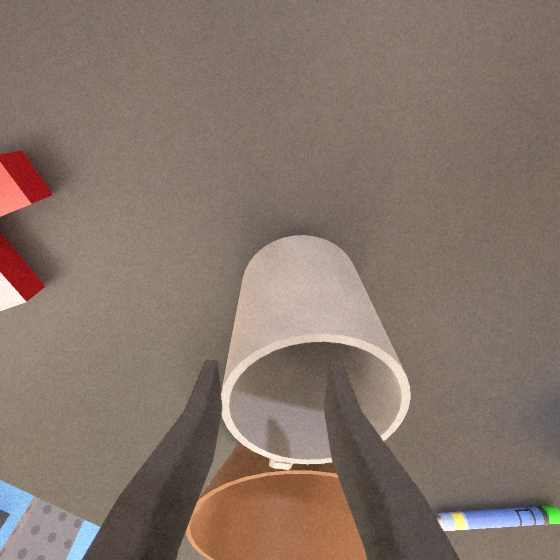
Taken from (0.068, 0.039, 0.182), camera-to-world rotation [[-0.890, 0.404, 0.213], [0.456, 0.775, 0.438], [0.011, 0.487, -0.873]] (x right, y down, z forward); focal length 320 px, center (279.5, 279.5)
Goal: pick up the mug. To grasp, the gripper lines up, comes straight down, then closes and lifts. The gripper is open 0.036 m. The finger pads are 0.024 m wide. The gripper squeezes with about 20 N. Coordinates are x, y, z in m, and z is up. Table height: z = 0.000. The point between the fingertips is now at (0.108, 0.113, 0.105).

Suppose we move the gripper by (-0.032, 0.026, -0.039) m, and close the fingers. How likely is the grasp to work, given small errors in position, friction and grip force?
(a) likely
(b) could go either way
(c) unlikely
a

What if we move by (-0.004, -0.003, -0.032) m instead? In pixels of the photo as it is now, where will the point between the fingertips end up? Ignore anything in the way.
(280, 318)

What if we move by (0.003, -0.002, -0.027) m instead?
(265, 335)

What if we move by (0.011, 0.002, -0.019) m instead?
(251, 360)

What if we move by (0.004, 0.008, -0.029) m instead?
(274, 348)

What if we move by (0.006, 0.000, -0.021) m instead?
(259, 351)

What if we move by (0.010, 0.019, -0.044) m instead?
(273, 347)

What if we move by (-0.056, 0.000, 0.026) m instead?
(485, 395)

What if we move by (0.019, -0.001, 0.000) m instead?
(223, 403)
